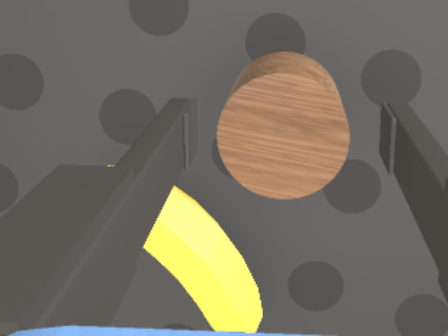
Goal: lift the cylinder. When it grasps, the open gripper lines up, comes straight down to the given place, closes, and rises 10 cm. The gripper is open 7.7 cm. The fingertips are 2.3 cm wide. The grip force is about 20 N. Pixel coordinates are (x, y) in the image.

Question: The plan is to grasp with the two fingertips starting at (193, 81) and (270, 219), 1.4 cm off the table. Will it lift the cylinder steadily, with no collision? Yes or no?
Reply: No
